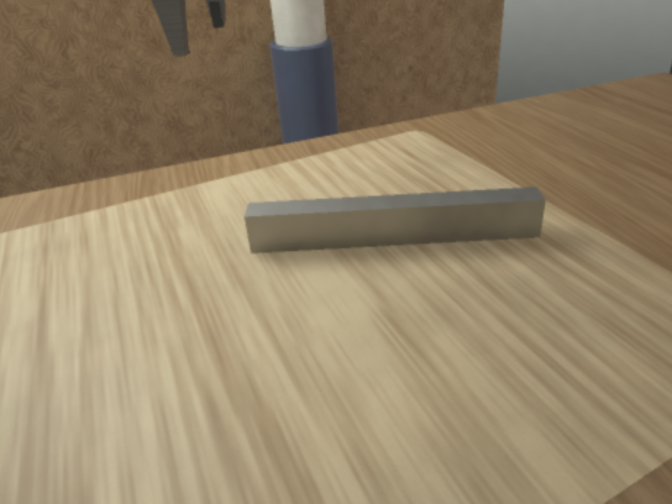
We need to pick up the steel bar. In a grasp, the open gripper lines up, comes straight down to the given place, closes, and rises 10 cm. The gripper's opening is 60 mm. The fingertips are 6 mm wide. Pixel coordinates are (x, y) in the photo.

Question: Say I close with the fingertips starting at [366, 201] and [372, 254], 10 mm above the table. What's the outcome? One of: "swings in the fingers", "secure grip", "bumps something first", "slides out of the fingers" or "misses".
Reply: secure grip
